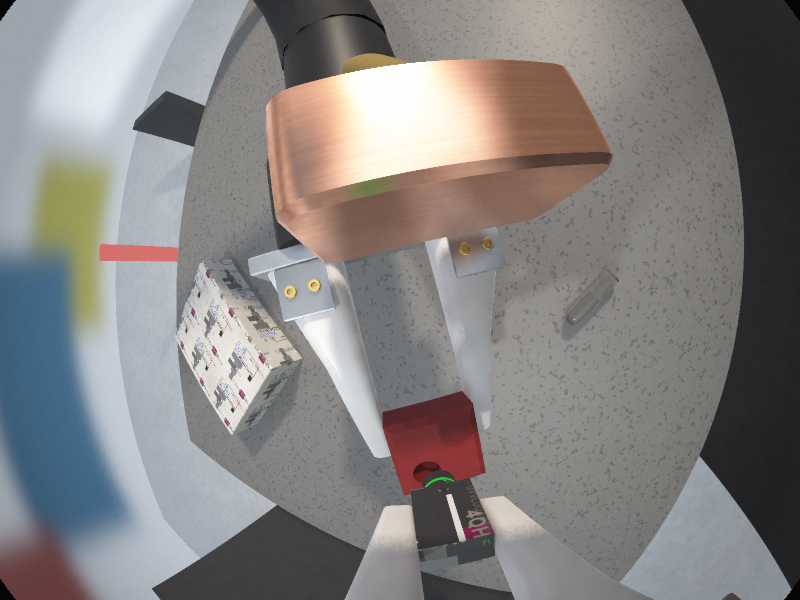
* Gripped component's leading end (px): (438, 482)
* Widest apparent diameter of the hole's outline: 29 px
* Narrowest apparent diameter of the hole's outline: 22 px
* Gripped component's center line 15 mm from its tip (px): (447, 516)
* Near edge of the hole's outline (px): (424, 461)
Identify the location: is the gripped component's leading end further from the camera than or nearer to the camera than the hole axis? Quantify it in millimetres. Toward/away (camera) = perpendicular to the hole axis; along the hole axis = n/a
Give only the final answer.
7 mm nearer
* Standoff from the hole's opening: 16 mm
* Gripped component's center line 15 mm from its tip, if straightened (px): (449, 515)
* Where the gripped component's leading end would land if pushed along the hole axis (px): (430, 455)
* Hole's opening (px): (427, 472)
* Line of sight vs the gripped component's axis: 37 degrees
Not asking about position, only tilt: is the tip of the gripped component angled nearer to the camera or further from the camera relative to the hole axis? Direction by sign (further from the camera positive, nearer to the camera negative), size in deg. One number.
0
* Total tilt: 2 degrees
